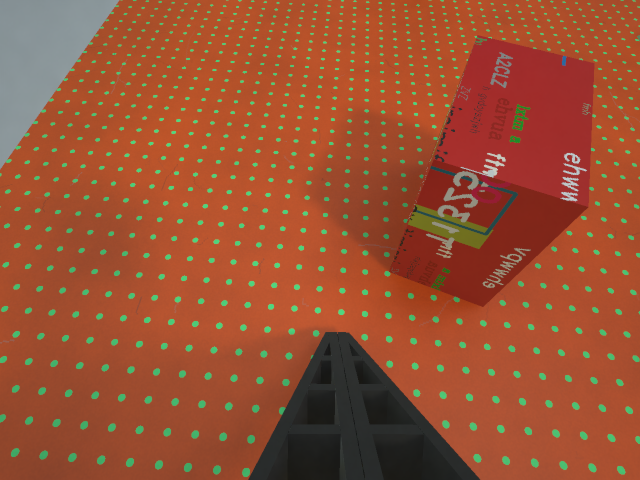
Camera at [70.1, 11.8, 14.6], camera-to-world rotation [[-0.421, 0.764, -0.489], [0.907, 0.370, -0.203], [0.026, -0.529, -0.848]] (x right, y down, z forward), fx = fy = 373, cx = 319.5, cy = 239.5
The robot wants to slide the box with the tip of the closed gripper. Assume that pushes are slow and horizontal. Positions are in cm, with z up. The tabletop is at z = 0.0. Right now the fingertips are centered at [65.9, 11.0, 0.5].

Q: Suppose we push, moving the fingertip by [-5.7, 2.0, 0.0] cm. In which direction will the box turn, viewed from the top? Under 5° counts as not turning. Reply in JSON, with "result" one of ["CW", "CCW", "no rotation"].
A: {"result": "no rotation"}

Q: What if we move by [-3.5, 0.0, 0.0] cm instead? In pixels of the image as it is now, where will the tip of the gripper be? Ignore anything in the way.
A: [369, 269]

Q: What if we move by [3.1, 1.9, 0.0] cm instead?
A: [351, 452]

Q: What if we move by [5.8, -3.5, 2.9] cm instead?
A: [126, 454]
